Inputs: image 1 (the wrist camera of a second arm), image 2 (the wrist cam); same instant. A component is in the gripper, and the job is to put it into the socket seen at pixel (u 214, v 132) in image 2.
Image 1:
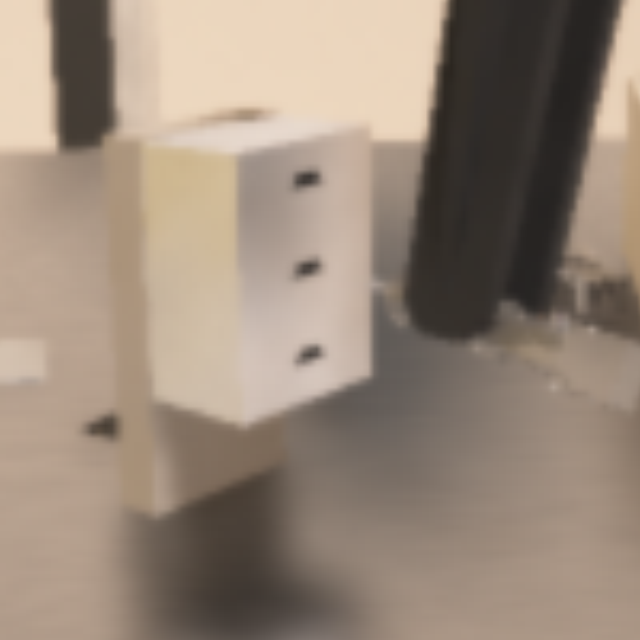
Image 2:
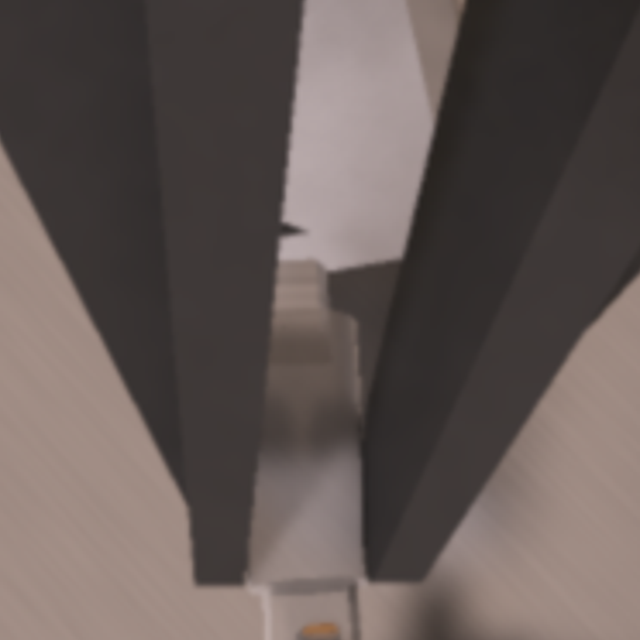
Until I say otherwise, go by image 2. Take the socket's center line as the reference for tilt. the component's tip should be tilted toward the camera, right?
no

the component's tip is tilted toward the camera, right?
yes

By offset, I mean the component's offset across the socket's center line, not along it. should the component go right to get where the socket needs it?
no

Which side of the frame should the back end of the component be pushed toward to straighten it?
Left

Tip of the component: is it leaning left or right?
Left.

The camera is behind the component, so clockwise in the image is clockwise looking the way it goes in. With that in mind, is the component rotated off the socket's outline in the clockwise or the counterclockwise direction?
It's rotated off in the clockwise direction.

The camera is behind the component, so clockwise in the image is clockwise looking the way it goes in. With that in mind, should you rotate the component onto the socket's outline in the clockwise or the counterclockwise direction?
Rotate it in the counterclockwise direction.

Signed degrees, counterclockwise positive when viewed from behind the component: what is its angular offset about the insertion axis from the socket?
-23

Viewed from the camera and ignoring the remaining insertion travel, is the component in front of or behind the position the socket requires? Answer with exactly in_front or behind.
behind

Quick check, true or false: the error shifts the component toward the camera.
False
